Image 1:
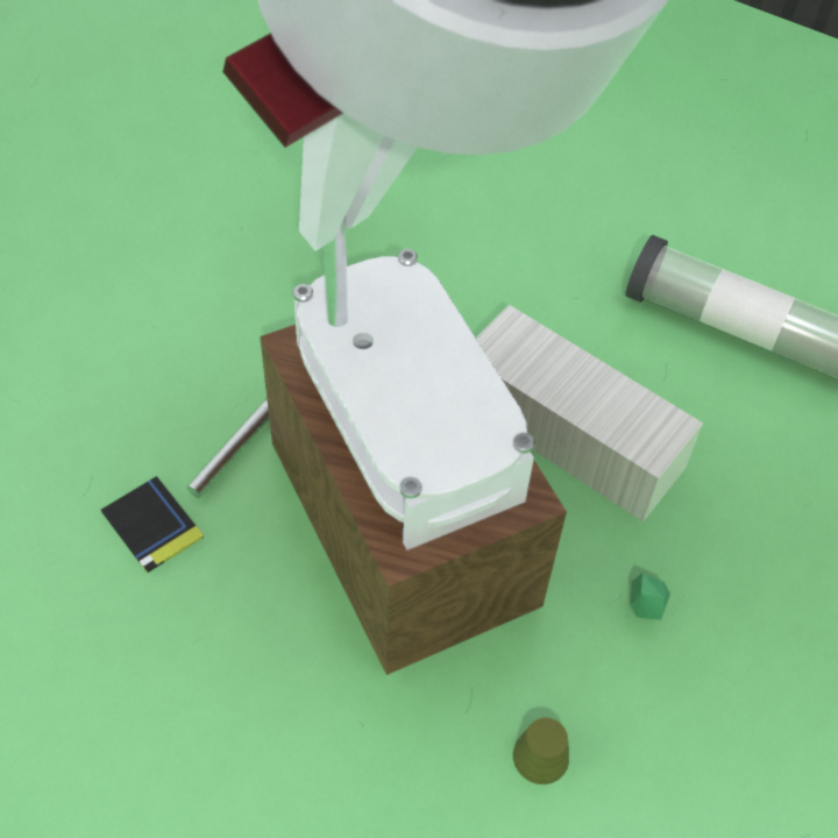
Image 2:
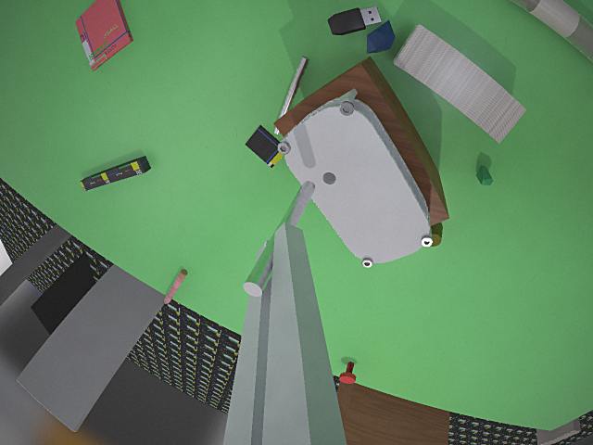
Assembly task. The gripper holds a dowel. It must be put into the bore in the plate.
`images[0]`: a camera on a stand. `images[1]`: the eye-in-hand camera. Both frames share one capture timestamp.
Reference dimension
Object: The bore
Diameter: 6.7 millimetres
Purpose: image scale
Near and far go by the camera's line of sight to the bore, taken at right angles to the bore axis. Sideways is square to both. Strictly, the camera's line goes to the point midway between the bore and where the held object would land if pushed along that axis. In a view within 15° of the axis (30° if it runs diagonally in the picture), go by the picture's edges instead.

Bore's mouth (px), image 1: x=363, y=340
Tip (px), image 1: x=337, y=318
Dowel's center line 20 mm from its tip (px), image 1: x=335, y=275
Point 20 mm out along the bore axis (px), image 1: x=362, y=299
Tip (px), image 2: x=308, y=186
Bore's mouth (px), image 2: x=329, y=178
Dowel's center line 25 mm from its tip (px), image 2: x=292, y=215
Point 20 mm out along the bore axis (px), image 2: x=320, y=198
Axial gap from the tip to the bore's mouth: 10 mm
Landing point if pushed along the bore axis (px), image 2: x=313, y=177
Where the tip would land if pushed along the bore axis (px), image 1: x=337, y=338
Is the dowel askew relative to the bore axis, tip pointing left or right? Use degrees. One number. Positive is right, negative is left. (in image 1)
0
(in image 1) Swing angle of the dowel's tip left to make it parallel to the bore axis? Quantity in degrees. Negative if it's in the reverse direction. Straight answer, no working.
0
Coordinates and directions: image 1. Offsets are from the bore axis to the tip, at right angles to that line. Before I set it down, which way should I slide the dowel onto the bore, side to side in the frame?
Right
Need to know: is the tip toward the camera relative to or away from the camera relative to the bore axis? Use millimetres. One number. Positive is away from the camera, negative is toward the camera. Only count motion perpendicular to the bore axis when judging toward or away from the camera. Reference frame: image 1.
+1
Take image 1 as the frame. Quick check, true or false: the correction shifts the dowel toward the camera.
True
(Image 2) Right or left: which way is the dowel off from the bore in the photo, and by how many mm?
Left, 7 mm
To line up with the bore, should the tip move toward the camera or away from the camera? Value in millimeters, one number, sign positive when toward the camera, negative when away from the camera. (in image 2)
+4
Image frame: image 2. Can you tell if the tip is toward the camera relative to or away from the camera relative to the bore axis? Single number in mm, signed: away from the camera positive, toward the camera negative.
+4
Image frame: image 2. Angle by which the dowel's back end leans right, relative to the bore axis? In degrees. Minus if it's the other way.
0
